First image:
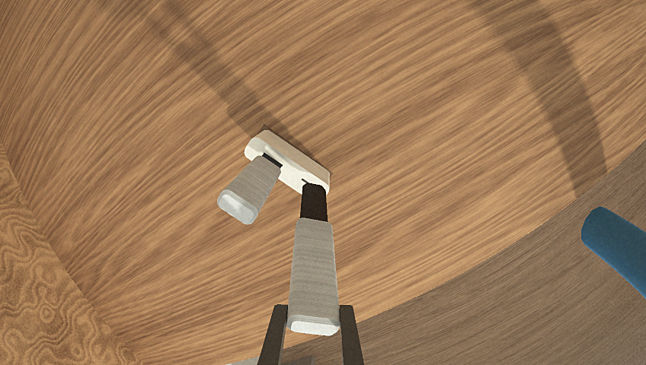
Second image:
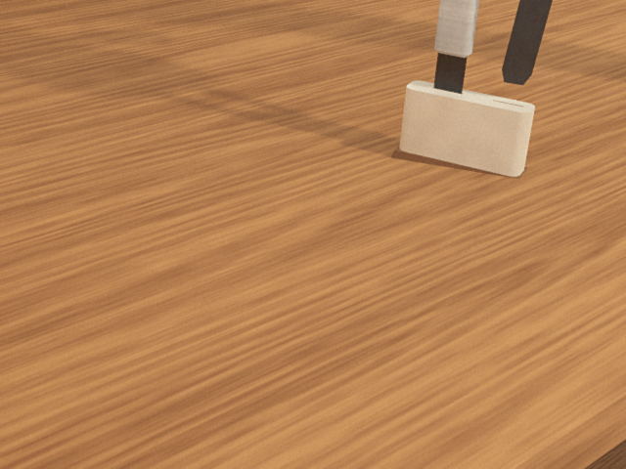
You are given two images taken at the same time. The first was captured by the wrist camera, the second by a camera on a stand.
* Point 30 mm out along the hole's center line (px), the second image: (515, 57)
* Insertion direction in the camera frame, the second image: [-0.07, 0.89, 0.44]

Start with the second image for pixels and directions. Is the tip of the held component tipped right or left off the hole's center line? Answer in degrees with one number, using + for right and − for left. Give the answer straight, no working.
-5

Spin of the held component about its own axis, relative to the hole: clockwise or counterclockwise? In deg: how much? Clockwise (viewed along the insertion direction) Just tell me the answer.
Counterclockwise, 22°
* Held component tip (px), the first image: (314, 184)
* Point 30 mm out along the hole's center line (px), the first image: (308, 197)

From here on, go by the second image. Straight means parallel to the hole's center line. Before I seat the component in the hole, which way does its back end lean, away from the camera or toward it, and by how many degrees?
Toward the camera, by 6 degrees.
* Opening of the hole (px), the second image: (508, 103)
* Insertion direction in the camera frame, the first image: [0.02, -0.32, 0.95]
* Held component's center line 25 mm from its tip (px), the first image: (314, 198)

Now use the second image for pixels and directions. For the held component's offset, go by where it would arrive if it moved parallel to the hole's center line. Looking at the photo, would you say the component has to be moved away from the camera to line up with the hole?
No

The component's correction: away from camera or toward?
Toward the camera.
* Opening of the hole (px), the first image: (311, 185)

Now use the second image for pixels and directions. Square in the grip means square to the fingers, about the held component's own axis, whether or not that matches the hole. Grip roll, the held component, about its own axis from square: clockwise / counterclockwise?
Clockwise

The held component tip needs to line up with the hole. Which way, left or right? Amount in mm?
Left, 1.3 mm
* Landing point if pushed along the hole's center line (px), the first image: (314, 179)
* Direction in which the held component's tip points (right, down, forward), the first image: [-0.03, -0.44, 0.90]
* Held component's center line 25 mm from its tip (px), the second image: (523, 47)
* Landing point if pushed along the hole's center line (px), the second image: (510, 100)
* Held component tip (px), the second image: (513, 83)
